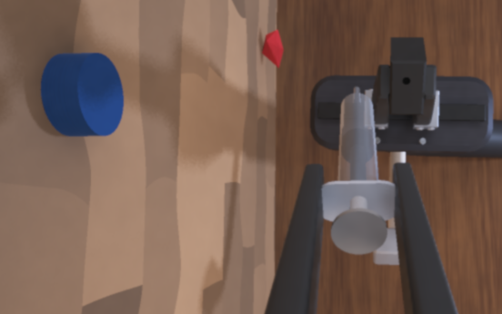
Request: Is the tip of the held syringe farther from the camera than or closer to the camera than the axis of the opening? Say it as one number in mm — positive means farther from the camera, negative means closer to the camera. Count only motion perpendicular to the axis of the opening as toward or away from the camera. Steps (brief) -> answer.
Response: Tip at (356, 89), opening at (406, 80)
Gap along the axis ≈ 7.5 mm
Pushed straight in, it lands at (357, 83)
Its miss has a component of 4.4 px farther from the camera
Scale that way ≈ 1.91 px/mm
Offset = 4.4 / 1.91 = 2.3 mm
Final answer: 2.3
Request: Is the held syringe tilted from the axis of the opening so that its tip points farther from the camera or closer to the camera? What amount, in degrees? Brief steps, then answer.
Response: If it were straight, the held syringe would be seen about 25° from end-on
It's seen about 24° from end-on
Its back end leans 25 - 24 = 1° closer to the camera, so its tip points farther from the camera
Final answer: Farther, 1°
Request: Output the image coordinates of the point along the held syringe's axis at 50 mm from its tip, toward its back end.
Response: (357, 142)
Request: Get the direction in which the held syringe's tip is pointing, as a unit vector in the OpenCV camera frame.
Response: [0.00, -0.55, 0.84]
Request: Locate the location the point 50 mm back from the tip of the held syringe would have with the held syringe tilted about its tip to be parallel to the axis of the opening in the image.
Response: (348, 142)
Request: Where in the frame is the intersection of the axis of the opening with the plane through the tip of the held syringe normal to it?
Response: (406, 87)
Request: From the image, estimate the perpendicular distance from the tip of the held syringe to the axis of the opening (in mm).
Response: 23.8 mm
